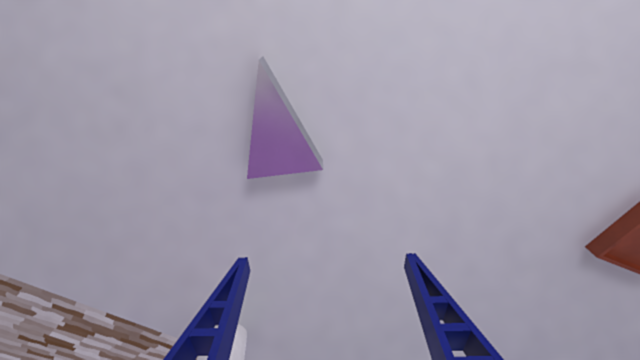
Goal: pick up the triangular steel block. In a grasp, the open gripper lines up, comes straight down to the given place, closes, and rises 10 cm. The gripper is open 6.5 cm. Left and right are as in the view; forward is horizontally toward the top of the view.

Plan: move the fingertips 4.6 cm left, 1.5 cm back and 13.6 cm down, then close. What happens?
A finger hits the triangular steel block on the way in.

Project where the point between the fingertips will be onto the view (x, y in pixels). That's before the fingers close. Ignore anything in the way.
(269, 153)

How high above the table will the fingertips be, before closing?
1.3 cm

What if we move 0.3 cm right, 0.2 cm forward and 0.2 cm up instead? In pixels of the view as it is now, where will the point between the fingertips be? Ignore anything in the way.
(333, 261)

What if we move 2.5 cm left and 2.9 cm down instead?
(276, 219)

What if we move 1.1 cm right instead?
(353, 262)

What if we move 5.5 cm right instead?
(458, 262)

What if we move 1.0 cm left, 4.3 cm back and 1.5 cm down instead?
(306, 298)

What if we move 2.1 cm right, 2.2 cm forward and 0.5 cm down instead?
(379, 212)

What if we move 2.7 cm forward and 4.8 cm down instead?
(325, 154)

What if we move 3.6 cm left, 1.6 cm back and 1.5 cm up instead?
(237, 320)
